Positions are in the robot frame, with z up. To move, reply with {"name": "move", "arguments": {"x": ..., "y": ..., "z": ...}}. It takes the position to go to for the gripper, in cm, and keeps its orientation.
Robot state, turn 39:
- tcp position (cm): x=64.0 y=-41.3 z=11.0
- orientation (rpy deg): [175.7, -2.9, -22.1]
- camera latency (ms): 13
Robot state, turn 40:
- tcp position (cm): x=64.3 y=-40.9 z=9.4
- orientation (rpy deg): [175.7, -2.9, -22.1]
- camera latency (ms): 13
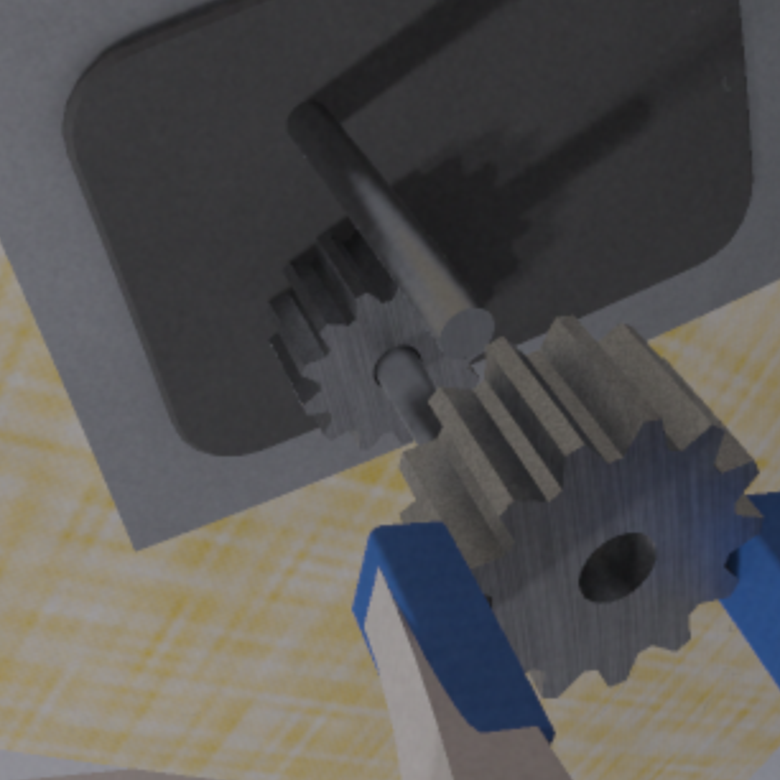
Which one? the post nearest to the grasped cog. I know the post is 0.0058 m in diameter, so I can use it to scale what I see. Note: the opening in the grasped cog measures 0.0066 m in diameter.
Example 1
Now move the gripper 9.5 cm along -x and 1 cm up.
{"name": "move", "arguments": {"x": 54.8, "y": -40.9, "z": 10.4}}
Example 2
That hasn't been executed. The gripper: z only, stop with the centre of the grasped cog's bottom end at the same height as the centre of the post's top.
{"name": "move", "arguments": {"x": 64.3, "y": -40.9, "z": 7.4}}
